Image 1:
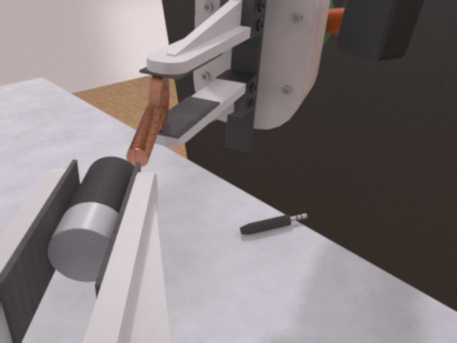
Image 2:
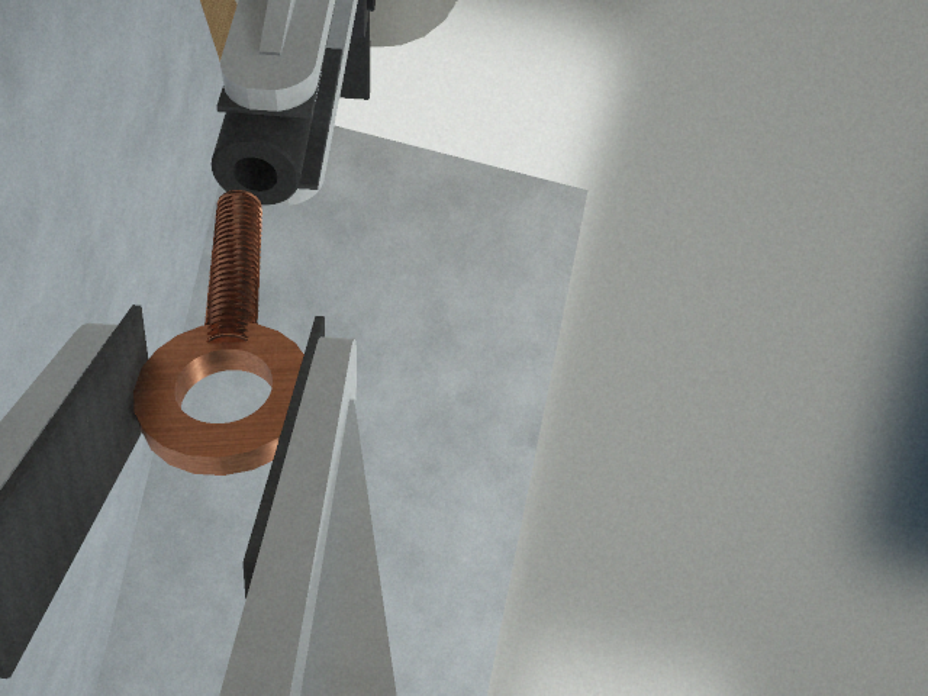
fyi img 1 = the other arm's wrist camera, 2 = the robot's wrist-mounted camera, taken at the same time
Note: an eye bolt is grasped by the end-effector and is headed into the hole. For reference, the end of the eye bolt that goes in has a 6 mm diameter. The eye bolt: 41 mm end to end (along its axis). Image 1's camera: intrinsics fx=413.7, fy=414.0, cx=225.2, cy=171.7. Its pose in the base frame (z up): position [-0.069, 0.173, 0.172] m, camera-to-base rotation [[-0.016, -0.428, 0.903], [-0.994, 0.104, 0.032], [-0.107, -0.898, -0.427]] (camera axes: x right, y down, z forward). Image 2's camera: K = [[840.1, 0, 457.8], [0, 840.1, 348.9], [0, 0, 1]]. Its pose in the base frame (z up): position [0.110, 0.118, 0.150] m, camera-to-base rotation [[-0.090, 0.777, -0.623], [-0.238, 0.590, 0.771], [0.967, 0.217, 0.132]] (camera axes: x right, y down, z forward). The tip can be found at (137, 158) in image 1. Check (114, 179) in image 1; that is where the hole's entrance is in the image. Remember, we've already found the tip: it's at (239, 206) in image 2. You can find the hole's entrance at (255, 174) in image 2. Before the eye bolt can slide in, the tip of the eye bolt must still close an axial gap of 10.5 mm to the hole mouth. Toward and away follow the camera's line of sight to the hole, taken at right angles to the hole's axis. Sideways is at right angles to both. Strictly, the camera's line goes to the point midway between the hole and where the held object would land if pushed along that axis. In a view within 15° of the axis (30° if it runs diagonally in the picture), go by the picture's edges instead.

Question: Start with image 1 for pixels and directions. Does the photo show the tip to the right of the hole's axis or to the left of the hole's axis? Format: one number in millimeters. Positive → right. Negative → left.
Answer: 3.4
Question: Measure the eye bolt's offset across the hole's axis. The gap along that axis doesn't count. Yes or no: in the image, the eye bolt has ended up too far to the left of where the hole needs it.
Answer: No
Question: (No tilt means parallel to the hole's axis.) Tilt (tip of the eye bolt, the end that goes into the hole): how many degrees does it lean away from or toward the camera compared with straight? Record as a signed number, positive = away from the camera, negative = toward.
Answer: 9°
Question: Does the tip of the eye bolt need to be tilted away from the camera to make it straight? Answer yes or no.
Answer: no
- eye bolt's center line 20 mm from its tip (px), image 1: (152, 119)
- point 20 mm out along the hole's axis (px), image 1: (129, 142)
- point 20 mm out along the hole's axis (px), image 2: (229, 278)
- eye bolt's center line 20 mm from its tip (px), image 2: (231, 316)
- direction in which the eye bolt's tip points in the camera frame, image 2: [-0.12, -0.75, 0.65]
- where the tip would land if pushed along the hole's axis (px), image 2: (253, 154)
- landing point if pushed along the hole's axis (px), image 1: (130, 179)
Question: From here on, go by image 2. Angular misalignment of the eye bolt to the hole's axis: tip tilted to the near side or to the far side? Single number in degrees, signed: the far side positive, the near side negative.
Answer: 6
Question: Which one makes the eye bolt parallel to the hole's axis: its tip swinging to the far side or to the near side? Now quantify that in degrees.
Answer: 6° to the near side
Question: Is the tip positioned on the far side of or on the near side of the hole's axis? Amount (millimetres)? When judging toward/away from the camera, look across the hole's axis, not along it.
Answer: 3.5 mm to the near side
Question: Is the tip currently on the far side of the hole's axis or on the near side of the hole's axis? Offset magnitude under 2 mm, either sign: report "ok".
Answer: near side
